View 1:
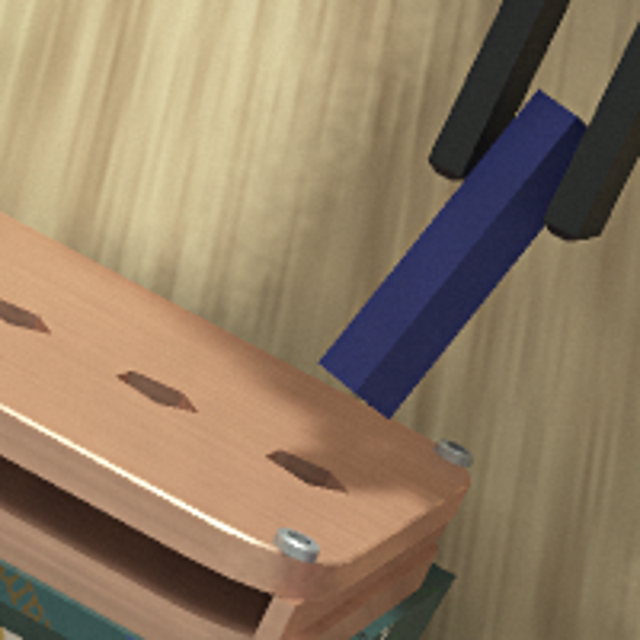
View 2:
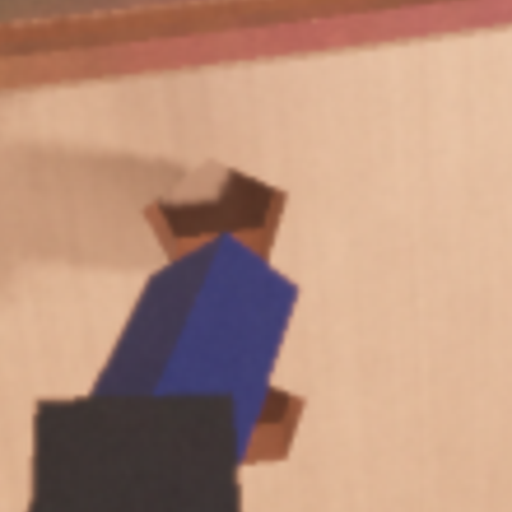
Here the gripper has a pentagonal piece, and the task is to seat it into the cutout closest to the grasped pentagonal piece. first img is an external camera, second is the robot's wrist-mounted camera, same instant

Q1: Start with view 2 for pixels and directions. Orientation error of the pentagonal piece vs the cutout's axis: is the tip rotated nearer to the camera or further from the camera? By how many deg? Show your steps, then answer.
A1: Tip at (224, 303)
10 mm back along its center line: (199, 363)
If it were straight, that would be at (231, 382)
The difference has a component of 18.8 px nearer to the camera
At about 9.96 px/mm, that's 18.8 / 9.96 = 1.9 mm
Its back end leans asin(1.9 / 10) = 11° that way, so its tip points further from the camera
So: further, 11°

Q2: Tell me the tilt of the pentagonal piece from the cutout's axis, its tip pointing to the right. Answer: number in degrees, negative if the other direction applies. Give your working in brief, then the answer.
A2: Tip at (224, 303)
10 mm back along its center line: (199, 363)
If it were straight, that would be at (231, 382)
The difference has a component of 29.7 px to the left
At about 13.28 px/mm, that's 29.7 / 13.28 = 2.2 mm
Its back end leans asin(2.2 / 10) = 13° that way, so its tip points to the right
So: 13
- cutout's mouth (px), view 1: (306, 471)
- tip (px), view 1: (352, 390)
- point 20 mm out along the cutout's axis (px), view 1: (368, 341)
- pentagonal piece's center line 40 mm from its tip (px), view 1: (537, 161)
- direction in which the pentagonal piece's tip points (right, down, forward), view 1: [-0.63, 0.78, -0.02]
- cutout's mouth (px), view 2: (217, 221)
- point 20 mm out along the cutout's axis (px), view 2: (230, 368)
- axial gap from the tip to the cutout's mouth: 12.9 mm
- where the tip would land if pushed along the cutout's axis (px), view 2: (216, 212)
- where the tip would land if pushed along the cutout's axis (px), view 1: (312, 474)
